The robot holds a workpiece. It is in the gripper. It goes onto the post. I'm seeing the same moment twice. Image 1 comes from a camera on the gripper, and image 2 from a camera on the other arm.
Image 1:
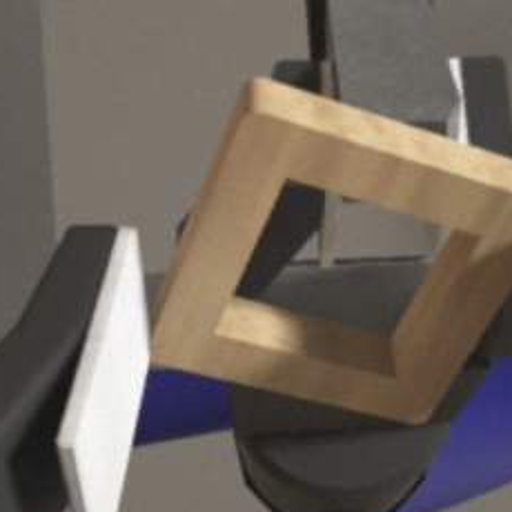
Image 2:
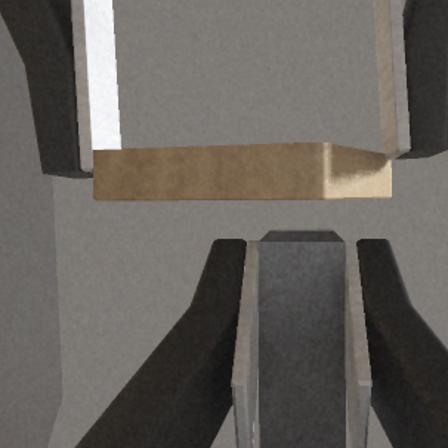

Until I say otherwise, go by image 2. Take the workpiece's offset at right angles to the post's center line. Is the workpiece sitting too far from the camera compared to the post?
No
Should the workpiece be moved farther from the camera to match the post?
Yes
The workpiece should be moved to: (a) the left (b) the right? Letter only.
b
